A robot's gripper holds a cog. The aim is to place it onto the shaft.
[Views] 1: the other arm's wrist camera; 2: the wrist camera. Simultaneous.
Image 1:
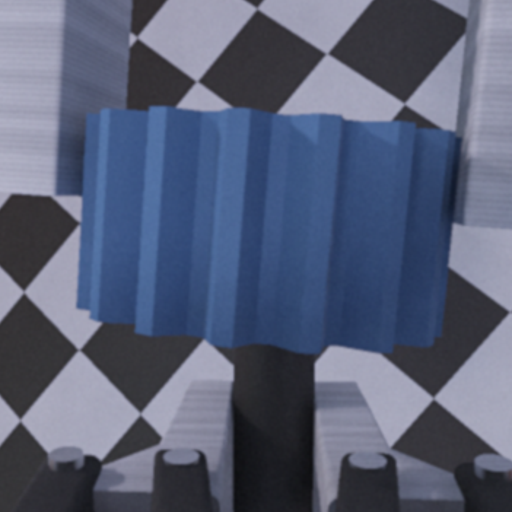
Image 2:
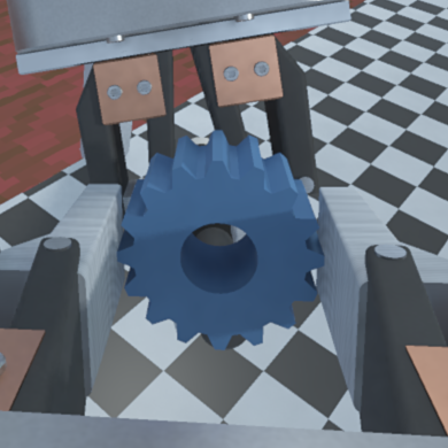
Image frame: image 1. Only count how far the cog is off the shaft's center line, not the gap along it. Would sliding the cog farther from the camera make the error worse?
No
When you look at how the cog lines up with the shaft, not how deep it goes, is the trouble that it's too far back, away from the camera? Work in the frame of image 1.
No
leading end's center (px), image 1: [254, 315]
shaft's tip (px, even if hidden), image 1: [274, 308]
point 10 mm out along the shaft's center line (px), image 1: [275, 246]
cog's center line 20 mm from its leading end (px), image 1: [268, 146]
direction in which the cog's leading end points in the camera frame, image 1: [-0.07, 0.99, 0.11]
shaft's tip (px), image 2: [225, 331]
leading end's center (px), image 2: [218, 215]
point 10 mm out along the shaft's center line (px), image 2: [229, 355]
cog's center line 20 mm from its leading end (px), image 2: [218, 254]
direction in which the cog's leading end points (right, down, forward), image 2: [0.12, -0.23, 0.97]
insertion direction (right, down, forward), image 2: [0.05, -0.23, 0.97]
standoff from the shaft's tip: 3 mm
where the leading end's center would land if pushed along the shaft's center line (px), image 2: [217, 209]
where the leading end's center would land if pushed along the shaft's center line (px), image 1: [254, 344]
